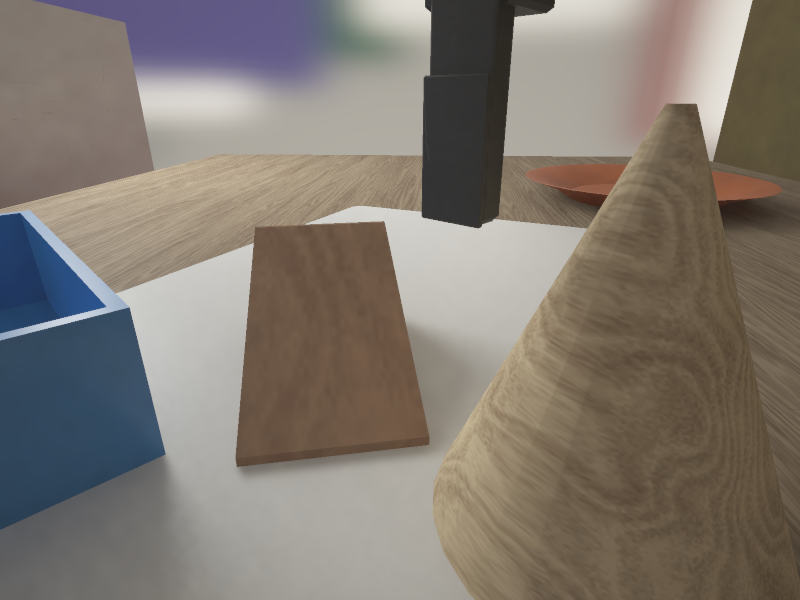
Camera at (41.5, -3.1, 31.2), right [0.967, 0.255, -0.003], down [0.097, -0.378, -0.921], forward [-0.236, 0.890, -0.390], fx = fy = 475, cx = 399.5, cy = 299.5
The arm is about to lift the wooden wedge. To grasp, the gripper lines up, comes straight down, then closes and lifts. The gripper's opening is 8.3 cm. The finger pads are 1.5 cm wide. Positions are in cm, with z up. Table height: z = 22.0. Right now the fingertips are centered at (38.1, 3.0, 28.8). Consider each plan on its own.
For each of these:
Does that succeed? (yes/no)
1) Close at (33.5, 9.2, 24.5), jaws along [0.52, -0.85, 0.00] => no
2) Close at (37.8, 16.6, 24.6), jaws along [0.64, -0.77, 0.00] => no
